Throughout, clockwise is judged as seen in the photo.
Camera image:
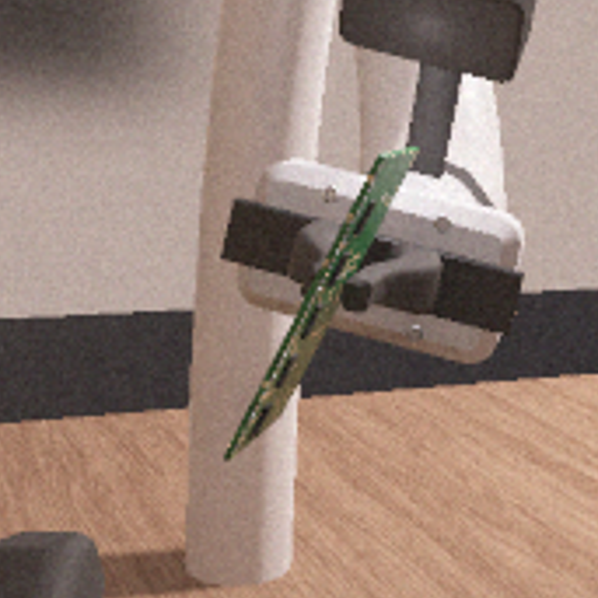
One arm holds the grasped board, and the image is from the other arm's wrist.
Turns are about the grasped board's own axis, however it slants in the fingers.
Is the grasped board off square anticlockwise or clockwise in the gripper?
Clockwise

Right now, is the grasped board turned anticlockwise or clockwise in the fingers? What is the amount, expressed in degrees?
14° clockwise
